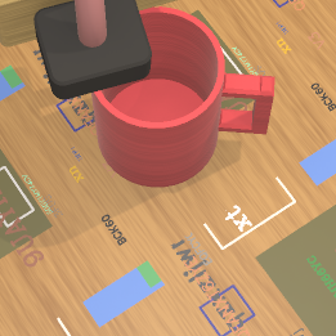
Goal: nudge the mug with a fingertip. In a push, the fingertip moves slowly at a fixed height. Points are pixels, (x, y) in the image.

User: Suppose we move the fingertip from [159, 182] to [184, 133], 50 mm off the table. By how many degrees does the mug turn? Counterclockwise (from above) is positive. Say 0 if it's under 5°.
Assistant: 9
